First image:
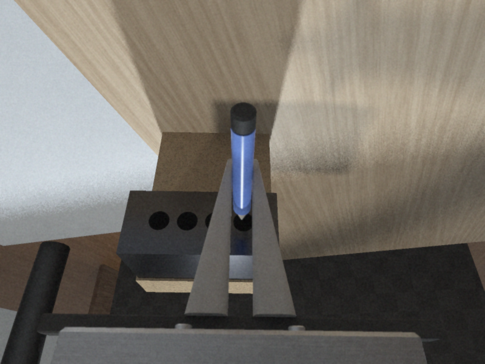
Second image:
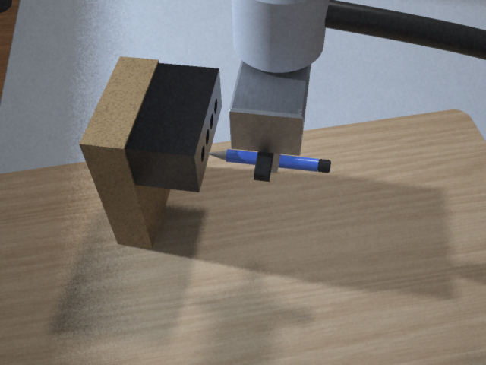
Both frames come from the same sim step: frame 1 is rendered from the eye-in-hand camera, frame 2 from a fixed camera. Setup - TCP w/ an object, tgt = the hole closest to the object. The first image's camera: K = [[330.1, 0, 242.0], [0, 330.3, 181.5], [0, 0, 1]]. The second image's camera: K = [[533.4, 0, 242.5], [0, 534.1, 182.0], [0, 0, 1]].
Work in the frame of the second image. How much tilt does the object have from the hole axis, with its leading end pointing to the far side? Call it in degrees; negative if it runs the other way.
0

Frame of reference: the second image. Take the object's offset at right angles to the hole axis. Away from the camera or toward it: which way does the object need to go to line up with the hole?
toward

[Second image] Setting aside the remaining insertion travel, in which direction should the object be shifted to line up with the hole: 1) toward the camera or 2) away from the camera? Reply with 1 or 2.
1
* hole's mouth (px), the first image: (243,221)
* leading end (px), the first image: (241,218)
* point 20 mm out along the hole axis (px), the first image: (244,205)
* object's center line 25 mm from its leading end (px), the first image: (242,197)
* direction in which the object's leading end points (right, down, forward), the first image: [-0.01, 0.53, 0.85]
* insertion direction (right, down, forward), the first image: [-0.01, 0.53, 0.85]
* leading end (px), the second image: (207,153)
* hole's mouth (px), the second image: (202,153)
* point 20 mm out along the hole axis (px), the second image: (231,156)
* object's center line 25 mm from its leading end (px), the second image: (242,157)
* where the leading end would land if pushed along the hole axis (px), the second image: (203,152)
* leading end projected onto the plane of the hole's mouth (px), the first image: (241,221)
